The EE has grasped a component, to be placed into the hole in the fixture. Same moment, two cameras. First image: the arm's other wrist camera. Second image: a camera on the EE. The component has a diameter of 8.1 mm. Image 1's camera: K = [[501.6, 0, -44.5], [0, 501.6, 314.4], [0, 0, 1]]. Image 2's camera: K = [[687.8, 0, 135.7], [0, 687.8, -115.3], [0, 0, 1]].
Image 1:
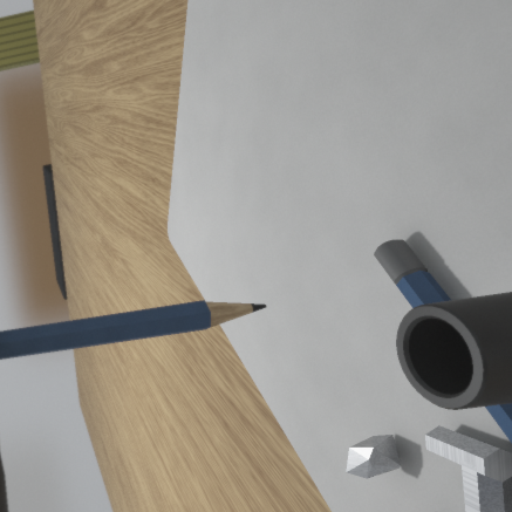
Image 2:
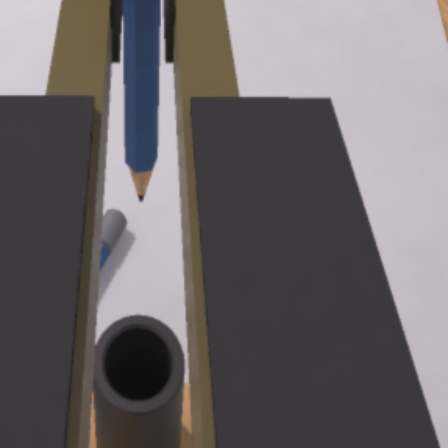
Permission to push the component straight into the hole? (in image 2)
No. Shift the component 27 mm closer to the camera. Then guide it straight in.
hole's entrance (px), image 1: [435, 356]
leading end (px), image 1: [265, 305]
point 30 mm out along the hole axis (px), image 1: [277, 377]
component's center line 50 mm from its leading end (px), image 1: [66, 335]
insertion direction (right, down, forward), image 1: [0.98, -0.16, -0.12]
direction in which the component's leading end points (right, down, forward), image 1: [0.98, -0.16, -0.12]
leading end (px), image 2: [141, 200]
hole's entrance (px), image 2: [138, 361]
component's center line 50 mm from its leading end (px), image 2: [141, 45]
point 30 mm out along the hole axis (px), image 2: [138, 279]
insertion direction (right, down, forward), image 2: [0.00, 0.89, 0.46]
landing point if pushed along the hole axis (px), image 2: [140, 249]
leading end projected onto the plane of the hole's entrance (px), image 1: [347, 293]

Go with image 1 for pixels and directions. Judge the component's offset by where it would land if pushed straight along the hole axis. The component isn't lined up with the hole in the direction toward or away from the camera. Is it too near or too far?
Too far

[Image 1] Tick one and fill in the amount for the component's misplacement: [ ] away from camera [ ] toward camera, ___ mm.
Away from camera, 22 mm

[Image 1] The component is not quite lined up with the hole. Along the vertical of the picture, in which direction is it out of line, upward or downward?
Upward

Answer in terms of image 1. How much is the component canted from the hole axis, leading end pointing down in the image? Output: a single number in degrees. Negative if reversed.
0.0
